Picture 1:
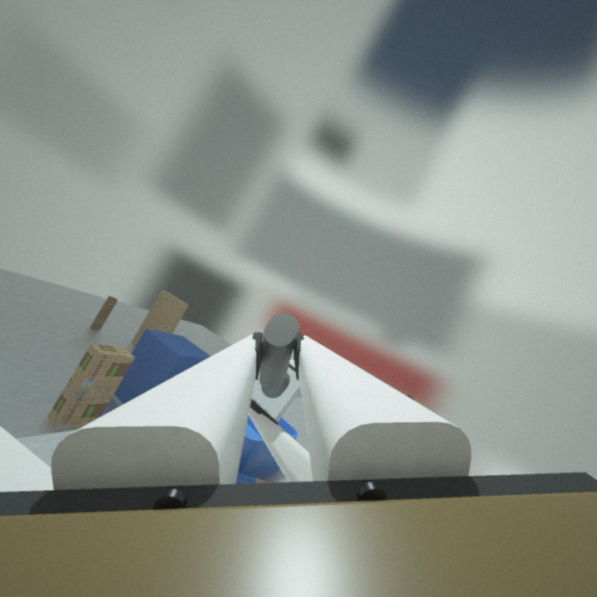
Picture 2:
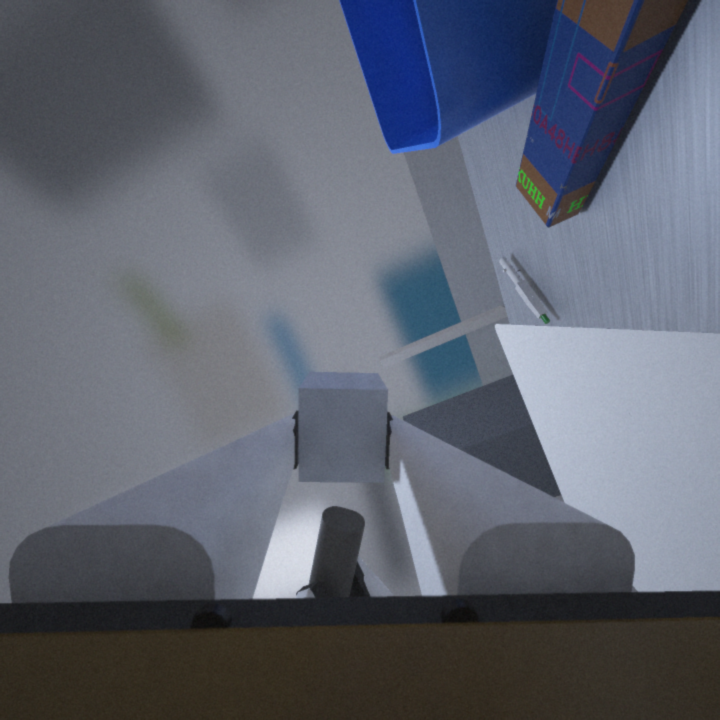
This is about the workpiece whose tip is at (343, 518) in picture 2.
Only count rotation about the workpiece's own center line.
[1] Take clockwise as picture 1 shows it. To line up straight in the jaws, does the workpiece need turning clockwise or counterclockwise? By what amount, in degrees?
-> 27° counterclockwise
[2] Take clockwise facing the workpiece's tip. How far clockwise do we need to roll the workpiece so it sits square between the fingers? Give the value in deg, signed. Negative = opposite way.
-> 27
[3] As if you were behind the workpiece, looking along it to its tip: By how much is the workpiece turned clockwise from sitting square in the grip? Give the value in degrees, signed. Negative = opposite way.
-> 27
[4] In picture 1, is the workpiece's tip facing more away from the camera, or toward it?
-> away
